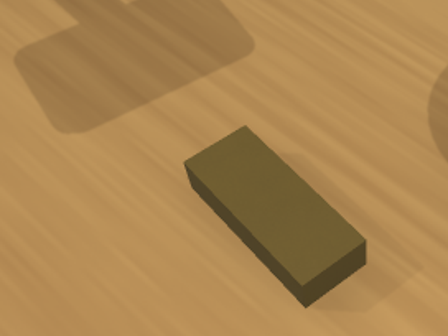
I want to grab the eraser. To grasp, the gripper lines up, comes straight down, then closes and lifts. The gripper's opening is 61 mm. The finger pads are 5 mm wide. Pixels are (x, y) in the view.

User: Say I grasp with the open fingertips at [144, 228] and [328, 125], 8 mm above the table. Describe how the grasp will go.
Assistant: It's held firmly, and lifts cleanly.
